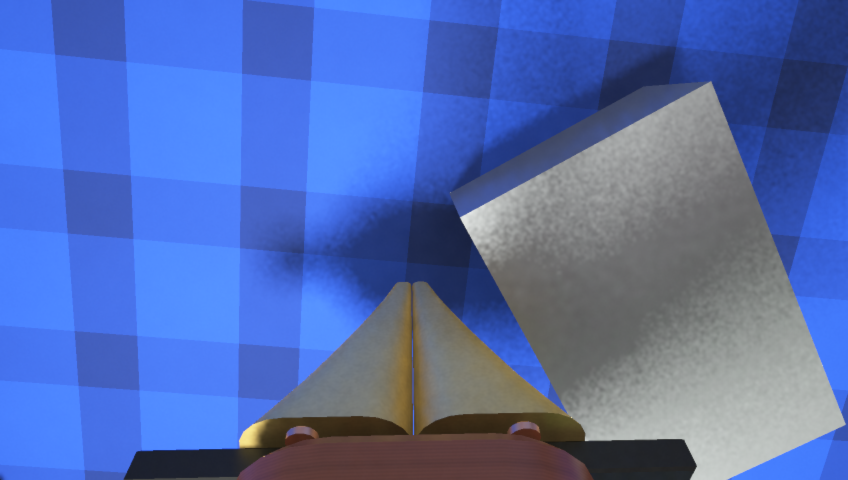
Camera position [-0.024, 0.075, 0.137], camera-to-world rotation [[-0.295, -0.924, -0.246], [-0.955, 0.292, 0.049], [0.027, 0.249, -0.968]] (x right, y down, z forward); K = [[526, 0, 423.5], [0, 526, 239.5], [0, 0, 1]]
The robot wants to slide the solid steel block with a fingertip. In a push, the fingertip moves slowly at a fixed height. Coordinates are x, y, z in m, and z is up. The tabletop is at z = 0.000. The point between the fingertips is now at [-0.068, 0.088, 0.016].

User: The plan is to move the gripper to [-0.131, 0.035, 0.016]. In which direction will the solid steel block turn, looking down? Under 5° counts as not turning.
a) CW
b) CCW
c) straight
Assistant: b

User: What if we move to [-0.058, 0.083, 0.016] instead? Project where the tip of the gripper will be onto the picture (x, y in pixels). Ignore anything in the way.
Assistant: [417, 255]

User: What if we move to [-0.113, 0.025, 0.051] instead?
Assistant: [788, 478]

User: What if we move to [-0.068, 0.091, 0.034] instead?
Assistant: [396, 332]

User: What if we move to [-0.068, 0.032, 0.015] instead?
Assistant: [635, 229]
